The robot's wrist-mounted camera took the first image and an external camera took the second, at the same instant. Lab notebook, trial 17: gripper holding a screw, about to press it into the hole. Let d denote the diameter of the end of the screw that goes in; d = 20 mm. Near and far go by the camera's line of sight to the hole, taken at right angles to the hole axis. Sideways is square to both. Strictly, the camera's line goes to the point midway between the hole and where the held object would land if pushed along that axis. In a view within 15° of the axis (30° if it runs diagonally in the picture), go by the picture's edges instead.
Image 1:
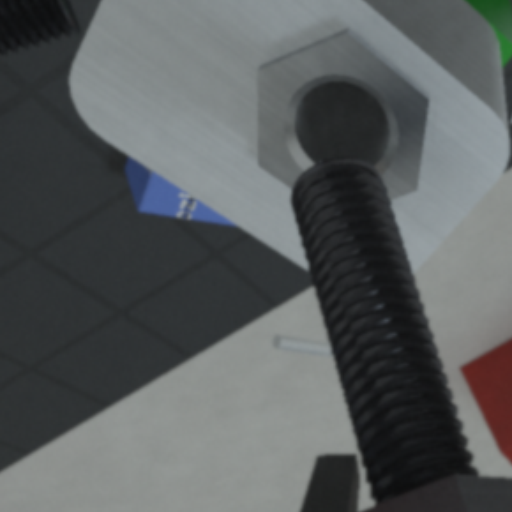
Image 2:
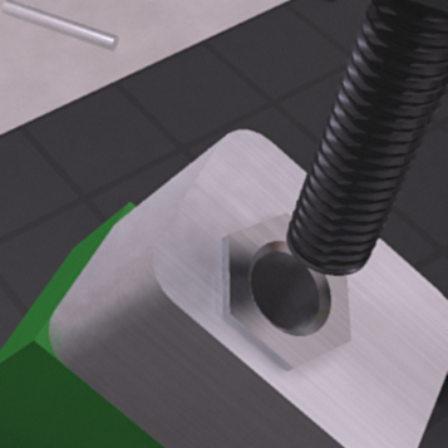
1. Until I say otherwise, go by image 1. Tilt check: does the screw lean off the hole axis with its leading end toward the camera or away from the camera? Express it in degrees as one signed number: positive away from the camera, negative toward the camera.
-17

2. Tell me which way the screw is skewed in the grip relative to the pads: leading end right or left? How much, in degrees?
Left, 16°

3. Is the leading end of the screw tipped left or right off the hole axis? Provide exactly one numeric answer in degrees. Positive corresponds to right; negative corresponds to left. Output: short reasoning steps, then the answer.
Leading end at x=336, y=189
50 mm back along its center line: x=399, y=401
If it were straight, that would be at x=303, y=336
The difference has a component of 113.6 px right
At about 5.84 px/mm, that's 113.6 / 5.84 = 19.5 mm
Its rear end leans asin(19.5 / 50) = 23° that way, so its leading end points left
Answer: -23

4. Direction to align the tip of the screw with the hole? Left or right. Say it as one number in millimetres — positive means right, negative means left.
-1.7

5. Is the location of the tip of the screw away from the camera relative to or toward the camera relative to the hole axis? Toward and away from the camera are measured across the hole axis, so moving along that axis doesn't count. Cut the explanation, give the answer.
Away

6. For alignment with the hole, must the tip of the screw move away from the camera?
No
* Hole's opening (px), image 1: x=341, y=134
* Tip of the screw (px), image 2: x=326, y=246
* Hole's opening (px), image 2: x=290, y=287
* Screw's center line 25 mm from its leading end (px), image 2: x=359, y=165
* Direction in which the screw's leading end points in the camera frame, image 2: [-0.07, 0.66, 0.74]
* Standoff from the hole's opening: 15.0 mm
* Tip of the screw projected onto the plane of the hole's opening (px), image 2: x=286, y=268
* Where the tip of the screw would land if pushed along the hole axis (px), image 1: x=344, y=157

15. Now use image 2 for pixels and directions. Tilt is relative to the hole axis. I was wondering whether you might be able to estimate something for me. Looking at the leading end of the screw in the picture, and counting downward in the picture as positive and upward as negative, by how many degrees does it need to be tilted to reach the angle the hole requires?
-28°

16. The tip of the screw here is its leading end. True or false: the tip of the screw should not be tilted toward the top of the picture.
False
